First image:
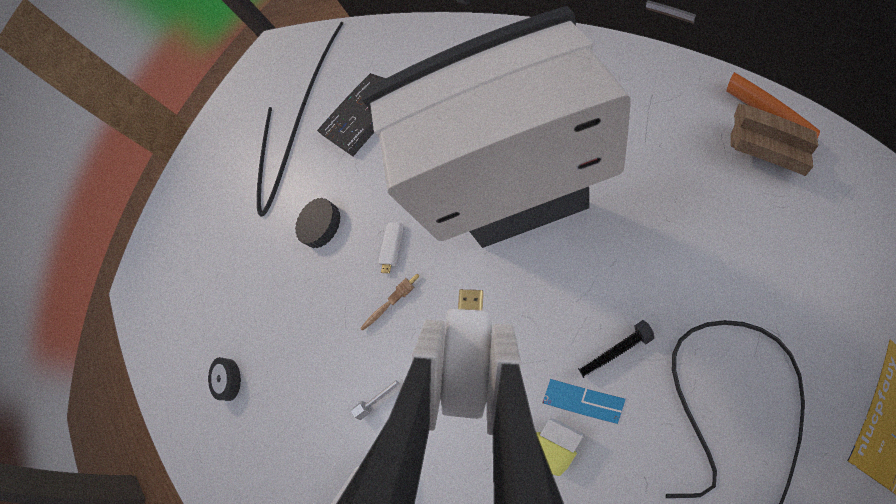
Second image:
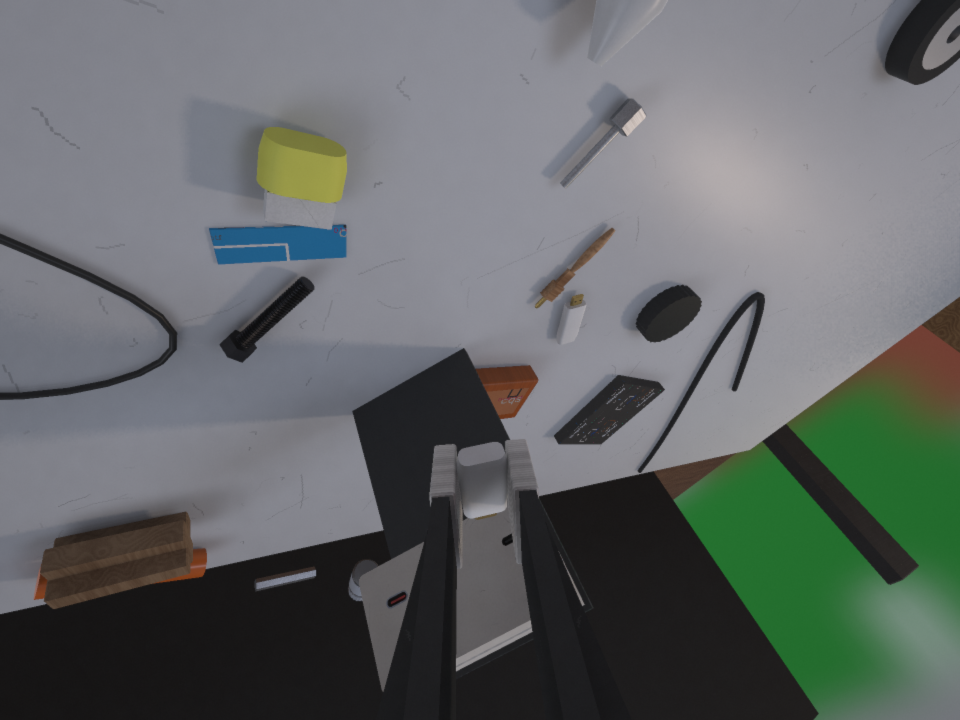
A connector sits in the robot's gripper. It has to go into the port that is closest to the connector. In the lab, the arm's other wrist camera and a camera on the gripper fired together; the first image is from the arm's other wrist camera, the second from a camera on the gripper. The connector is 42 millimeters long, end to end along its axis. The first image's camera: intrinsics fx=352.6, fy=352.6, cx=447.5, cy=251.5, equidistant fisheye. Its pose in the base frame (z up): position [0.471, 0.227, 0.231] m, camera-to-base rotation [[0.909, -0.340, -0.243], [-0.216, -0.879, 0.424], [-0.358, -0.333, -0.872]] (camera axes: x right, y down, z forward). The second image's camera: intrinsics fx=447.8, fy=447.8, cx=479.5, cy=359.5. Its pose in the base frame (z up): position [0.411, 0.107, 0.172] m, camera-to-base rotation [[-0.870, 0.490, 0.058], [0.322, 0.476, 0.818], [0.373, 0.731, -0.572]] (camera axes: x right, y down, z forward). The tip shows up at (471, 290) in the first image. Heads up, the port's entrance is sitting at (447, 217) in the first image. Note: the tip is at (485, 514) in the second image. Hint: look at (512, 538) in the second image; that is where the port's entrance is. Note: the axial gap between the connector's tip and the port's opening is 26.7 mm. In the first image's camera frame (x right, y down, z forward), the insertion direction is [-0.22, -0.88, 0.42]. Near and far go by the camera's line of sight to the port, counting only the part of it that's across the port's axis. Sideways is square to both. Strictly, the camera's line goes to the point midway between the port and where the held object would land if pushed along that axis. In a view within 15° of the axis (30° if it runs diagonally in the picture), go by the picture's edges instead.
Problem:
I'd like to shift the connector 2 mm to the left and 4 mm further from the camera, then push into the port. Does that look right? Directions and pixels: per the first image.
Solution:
Not yet. That move goes the wrong way. Swing the connector's back end 18° to the right and 10° nearer to the camera, pivoting on its tip. Twist it 9° anticlockwise, as seen from its back end. Shift the connector 2 mm to the left and 4 mm nearer to the camera. Then guide it straight in.

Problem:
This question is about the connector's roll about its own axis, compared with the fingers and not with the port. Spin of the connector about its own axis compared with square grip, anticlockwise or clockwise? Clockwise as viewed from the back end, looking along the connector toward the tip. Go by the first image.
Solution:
Anticlockwise
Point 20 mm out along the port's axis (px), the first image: (461, 268)
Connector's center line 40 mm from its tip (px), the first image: (462, 409)
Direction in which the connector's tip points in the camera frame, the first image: [0.07, -0.97, 0.25]
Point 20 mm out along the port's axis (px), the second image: (497, 529)
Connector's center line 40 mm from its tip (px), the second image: (481, 457)
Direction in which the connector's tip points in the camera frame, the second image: [0.04, 0.67, 0.74]
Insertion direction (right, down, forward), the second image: [0.32, 0.48, 0.82]
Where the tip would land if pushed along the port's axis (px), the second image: (506, 527)
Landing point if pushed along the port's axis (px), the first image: (453, 222)

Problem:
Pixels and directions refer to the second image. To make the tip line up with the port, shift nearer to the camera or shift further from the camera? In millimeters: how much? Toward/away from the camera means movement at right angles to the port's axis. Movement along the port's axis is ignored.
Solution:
Nearer, 4 mm

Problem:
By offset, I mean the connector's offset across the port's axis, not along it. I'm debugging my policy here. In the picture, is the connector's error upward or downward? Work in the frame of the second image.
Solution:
Upward

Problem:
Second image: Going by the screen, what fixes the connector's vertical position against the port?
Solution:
Bring it lower

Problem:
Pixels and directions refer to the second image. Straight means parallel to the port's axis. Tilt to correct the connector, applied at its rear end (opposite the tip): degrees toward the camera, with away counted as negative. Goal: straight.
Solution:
-8°

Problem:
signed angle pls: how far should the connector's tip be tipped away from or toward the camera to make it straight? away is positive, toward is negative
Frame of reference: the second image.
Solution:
-8°
